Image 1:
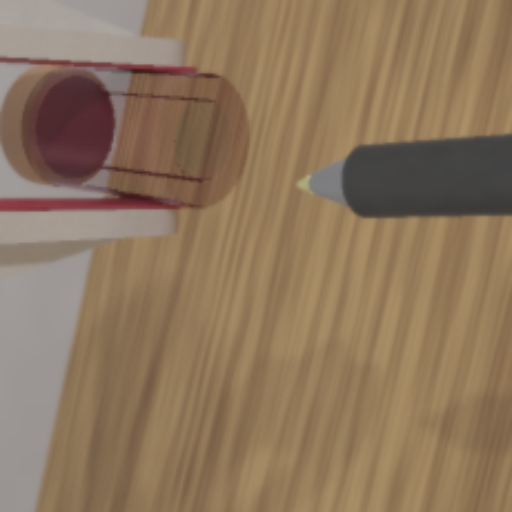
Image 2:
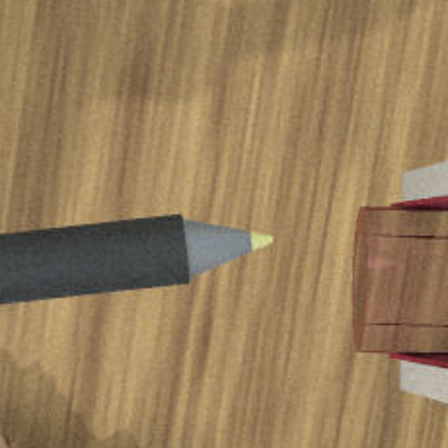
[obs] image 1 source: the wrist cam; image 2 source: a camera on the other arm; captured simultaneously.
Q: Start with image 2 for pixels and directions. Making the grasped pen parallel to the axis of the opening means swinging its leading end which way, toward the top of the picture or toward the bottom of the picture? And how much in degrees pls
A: 7.7° down
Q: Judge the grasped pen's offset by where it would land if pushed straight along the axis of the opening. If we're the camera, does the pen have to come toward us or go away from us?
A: toward us
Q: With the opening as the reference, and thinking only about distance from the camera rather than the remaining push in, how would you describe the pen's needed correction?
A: Closer to the camera
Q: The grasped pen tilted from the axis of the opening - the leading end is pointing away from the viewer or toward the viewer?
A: Away
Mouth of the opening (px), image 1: [204, 140]
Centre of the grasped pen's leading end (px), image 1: [299, 184]
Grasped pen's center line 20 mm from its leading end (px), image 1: [419, 178]
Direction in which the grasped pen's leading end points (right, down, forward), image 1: [-0.70, 0.05, 0.71]
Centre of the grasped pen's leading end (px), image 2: [272, 239]
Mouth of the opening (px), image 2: [359, 279]
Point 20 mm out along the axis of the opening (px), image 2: [197, 275]
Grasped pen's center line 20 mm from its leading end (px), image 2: [121, 255]
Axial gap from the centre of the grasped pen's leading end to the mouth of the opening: 11 mm
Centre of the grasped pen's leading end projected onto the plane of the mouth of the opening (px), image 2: [354, 240]
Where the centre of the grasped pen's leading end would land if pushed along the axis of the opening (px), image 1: [239, 176]
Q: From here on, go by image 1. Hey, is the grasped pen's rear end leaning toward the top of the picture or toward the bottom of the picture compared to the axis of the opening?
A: Up
